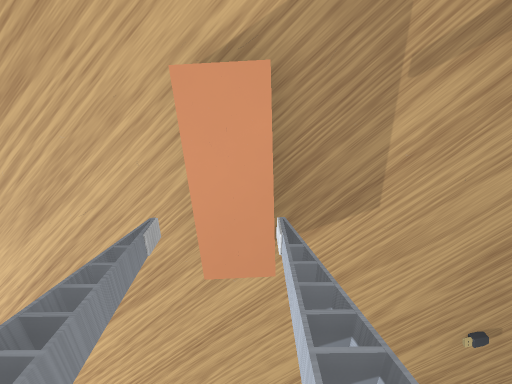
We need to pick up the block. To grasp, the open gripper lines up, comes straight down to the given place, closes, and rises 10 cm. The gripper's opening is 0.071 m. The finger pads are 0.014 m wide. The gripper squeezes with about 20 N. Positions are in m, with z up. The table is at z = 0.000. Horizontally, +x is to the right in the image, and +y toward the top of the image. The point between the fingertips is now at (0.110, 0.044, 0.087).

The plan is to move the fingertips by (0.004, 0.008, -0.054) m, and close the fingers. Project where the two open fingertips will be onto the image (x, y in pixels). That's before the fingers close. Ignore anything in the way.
(187, 183) and (276, 182)

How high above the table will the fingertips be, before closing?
0.033 m

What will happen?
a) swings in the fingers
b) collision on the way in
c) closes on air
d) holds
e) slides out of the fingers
d

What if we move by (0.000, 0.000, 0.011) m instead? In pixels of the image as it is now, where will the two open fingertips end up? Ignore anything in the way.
(152, 237) and (278, 237)

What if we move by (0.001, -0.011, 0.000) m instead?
(163, 243) and (277, 242)

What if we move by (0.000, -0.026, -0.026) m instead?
(177, 239) and (272, 238)

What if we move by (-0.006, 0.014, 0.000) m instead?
(145, 206) and (267, 205)
